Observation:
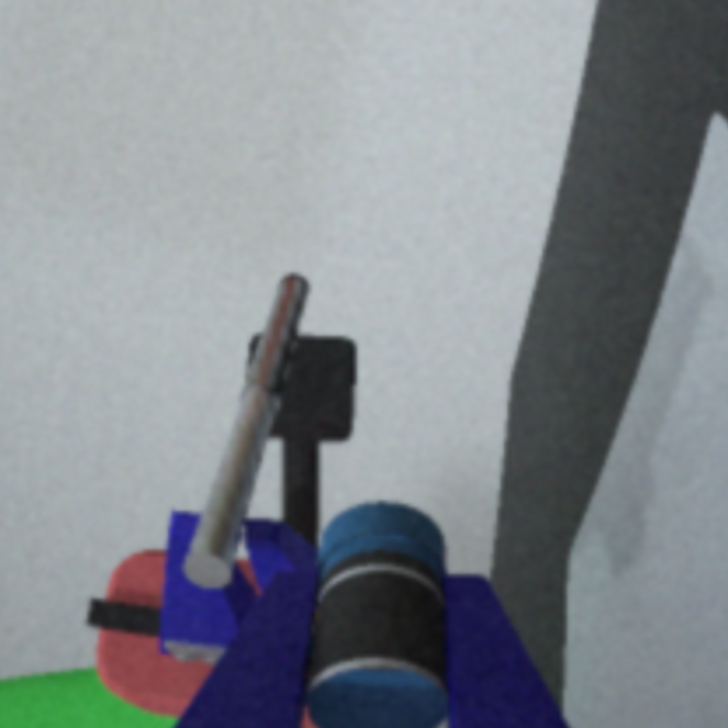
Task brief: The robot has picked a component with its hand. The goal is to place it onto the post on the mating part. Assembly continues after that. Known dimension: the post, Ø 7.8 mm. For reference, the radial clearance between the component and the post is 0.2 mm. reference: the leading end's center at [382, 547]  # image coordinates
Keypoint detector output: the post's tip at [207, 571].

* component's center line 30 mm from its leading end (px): [377, 684]
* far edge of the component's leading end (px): [372, 590]
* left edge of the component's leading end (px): [320, 538]
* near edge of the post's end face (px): [209, 554]
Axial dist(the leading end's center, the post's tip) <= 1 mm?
yes
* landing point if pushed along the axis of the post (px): [382, 547]
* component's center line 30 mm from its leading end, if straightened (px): [377, 684]
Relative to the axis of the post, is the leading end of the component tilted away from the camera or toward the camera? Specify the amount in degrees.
0°
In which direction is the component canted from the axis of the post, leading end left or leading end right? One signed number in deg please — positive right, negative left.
0
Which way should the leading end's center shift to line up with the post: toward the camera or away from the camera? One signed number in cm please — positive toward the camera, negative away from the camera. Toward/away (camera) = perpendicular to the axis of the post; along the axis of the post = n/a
-1.19
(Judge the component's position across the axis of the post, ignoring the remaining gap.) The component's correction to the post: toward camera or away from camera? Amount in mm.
Away from camera, 11.9 mm.
